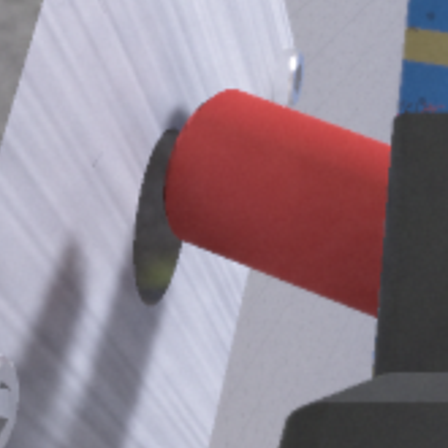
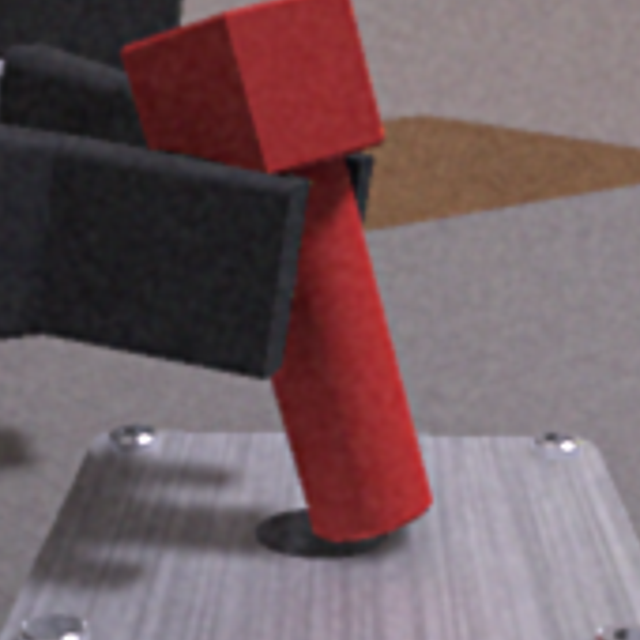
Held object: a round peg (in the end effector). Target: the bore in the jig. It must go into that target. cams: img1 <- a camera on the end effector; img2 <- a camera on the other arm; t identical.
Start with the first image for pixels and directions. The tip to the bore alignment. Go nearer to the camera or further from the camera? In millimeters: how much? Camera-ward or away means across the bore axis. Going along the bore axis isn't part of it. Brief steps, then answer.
The first image: tip at [205, 163], bore at [162, 217]
The second image: tip at [374, 521], bore at [320, 532]
Let g be the gap along the axis, d the offset away from the first image's camera, and s the offset downward in the first image
s ≈ -4.9 mm
In the first image it looks 2.8 mm out along the axis: 0.96 g + 0.27 d + 0.01 s = 2.8
In the second image it looks 1.3 mm out along the axis: 0.92 g - 0.36 d - 0.14 s = 1.3
Solving: g = 2.0 mm, d = 3.4 mm
Final answer: 3.4 mm nearer
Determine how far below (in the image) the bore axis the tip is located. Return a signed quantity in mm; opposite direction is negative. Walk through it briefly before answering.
Tip at [205, 163], bore at [162, 217]
Gap along the axis ≈ 2.0 mm
Pushed straight in, it lands at [182, 160]
Its miss has a component of 60.1 px toward the top of the picture
Scale that way ≈ 12.27 px/mm
Offset = 60.1 / 12.27 = 4.9 mm
Final answer: -4.9
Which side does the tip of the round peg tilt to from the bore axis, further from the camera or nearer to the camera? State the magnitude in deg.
13° further
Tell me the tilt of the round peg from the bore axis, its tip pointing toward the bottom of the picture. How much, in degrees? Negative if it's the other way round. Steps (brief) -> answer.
Tip at [205, 163]
10 mm back along its center line: [311, 204]
If it were straight, that would be at [325, 181]
The difference has a component of 24.9 px toward the bottom of the picture
At about 12.25 px/mm, that's 24.9 / 12.25 = 2.0 mm
Its tail end leans asin(2.0 / 10) = 12° that way, so its tip points toward the top of the picture
Final answer: -12
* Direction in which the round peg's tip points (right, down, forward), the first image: [-0.91, -0.36, 0.23]
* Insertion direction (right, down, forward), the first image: [-0.99, -0.15, 0.02]
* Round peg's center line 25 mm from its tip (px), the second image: [313, 295]
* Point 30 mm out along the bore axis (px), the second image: [323, 259]
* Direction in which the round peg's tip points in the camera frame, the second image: [0.26, 0.93, 0.27]
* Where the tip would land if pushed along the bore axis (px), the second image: [374, 538]
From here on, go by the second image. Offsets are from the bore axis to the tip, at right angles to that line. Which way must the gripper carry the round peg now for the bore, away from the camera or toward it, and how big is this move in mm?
Away from the camera, 1.3 mm.
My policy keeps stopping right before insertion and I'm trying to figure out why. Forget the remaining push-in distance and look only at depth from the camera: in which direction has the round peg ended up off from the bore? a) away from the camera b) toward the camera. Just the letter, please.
b
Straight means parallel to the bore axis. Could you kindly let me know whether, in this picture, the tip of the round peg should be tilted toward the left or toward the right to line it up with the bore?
The tip should be tilted toward the left.
